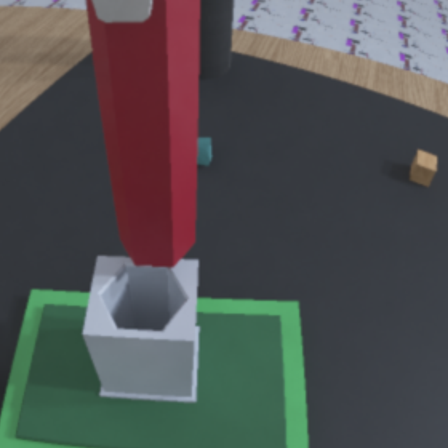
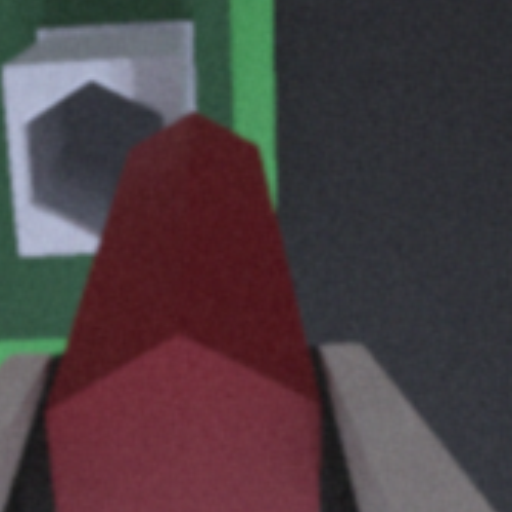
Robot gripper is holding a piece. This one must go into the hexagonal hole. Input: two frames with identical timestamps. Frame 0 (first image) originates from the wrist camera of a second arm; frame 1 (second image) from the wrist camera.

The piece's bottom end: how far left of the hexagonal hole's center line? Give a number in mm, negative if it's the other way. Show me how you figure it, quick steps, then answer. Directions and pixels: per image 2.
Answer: Tip at [195, 183], hexagonal hole at [95, 158]
Gap along the axis ≈ 8.6 mm
Pushed straight in, it lands at [195, 173]
Its miss has a component of 99.7 px right
Scale that way ≈ 4.65 px/mm
Offset = 99.7 / 4.65 = 21.4 mm
Final answer: -21.4
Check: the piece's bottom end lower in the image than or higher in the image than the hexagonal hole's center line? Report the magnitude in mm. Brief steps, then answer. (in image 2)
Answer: Tip at [195, 183], hexagonal hole at [95, 158]
Gap along the axis ≈ 8.6 mm
Pushed straight in, it lands at [195, 173]
Its miss has a component of 16.7 px down in the image
Scale that way ≈ 4.54 px/mm
Offset = 16.7 / 4.54 = 3.7 mm
Final answer: lower, 3.7 mm
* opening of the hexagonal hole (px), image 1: [142, 295]
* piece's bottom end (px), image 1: [157, 240]
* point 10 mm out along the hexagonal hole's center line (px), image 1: [141, 281]
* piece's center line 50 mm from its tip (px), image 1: [150, 144]
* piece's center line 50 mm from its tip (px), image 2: [192, 258]
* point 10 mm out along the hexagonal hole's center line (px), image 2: [90, 169]
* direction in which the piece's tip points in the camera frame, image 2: [-0.03, -0.43, 0.90]
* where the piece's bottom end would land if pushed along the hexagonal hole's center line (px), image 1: [158, 253]
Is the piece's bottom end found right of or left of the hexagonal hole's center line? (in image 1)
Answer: right
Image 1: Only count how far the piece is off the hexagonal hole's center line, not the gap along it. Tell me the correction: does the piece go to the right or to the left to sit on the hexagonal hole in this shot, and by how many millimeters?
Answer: To the left, 7.7 millimeters
